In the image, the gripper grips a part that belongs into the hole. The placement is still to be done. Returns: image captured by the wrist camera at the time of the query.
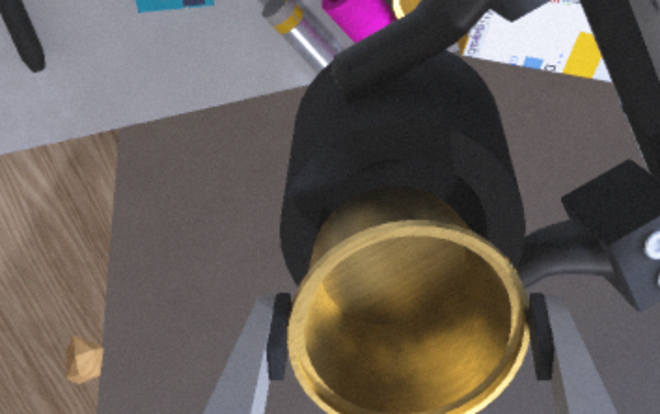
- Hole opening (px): (403,235)
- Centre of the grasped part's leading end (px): (392,258)
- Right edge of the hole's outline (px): (487,232)
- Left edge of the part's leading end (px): (312,266)
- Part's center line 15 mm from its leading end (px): (403,304)
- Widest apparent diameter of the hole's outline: 170 px
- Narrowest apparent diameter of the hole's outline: 148 px
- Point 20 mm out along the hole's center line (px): (406,296)
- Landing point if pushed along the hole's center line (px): (391,236)
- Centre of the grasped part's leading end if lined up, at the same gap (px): (404,257)
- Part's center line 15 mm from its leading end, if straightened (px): (393,307)
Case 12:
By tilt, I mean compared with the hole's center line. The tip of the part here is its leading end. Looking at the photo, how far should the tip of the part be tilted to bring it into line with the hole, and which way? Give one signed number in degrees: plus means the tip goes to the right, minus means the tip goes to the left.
6°
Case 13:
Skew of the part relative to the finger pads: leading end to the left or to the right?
Left
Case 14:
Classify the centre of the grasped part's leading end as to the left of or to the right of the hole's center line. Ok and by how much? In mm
2 mm left
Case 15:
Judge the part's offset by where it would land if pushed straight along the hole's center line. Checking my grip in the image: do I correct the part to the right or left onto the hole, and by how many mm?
Right, 2 mm
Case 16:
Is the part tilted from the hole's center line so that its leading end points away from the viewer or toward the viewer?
Away
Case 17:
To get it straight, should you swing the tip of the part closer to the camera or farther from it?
closer
